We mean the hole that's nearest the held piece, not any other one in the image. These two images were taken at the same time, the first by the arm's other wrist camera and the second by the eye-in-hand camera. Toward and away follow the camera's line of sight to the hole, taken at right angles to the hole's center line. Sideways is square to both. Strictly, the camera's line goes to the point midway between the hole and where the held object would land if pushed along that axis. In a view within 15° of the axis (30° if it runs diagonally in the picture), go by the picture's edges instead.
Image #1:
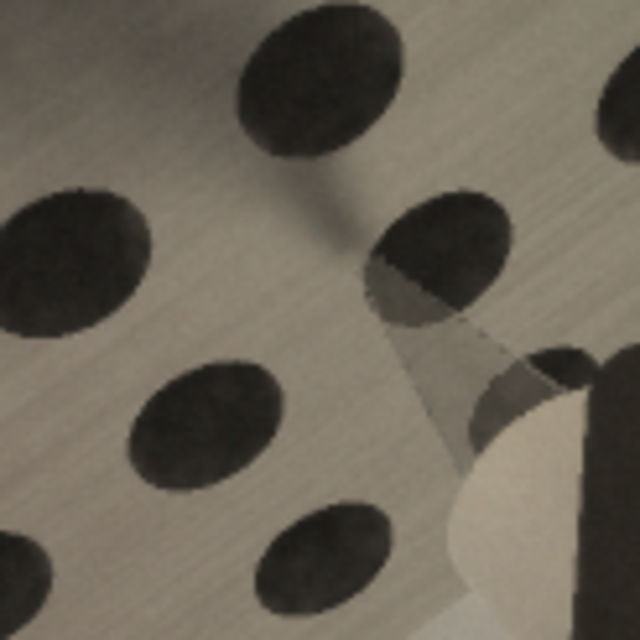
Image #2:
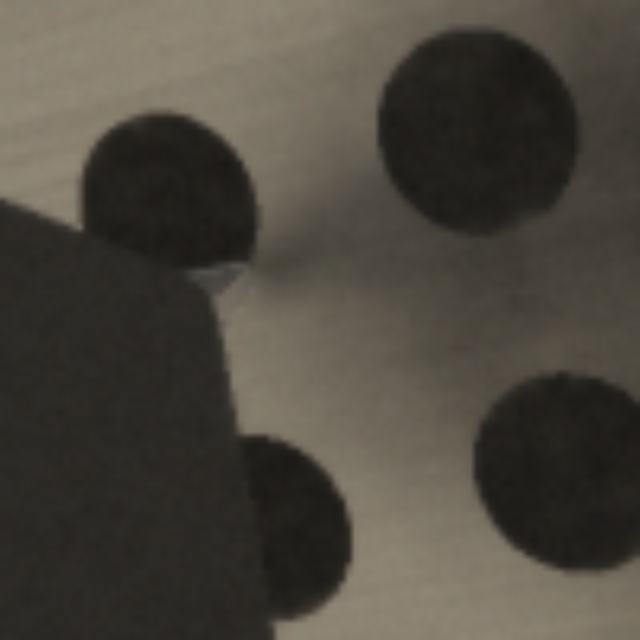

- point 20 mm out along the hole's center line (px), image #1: [577, 437]

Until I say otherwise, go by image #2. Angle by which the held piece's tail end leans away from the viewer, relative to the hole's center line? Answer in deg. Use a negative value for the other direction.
3
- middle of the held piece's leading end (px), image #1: [371, 269]

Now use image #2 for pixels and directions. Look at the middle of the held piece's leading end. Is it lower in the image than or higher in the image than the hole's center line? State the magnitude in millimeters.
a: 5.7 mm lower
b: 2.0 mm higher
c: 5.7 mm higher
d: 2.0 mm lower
a
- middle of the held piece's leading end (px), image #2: [243, 279]
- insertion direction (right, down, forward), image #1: [-0.51, -0.65, 0.56]
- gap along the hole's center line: 1.5 mm
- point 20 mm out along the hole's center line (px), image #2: [6, 286]
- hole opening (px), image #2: [166, 209]

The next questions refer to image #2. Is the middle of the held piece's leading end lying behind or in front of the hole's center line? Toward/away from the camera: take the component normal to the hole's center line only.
in front

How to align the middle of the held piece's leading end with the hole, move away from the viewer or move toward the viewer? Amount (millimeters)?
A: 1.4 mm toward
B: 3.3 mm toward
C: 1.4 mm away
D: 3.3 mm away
D
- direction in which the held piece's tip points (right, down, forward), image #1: [-0.55, -0.61, 0.57]
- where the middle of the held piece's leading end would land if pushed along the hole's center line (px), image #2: [254, 273]
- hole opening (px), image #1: [438, 260]
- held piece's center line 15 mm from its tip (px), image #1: [479, 396]
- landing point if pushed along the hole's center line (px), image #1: [361, 256]

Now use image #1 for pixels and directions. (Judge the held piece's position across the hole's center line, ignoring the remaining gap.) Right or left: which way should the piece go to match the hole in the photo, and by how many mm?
Right, 4.2 mm

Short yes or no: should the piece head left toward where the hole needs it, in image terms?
No
